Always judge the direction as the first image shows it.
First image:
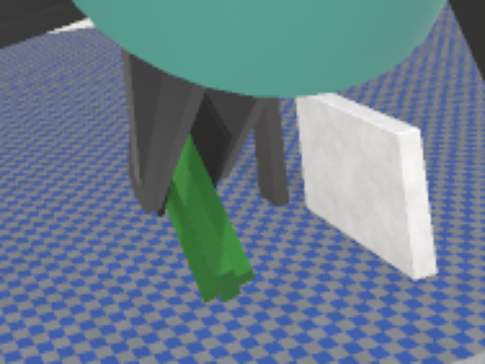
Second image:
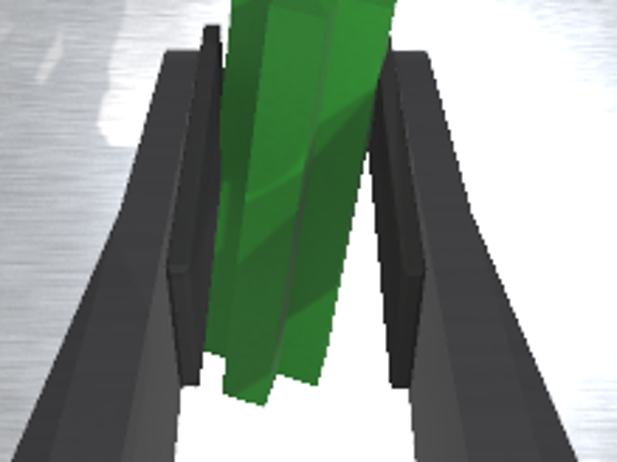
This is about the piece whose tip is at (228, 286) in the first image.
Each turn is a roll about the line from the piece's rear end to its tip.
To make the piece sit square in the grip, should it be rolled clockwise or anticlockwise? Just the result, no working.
clockwise
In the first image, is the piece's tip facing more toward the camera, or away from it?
toward
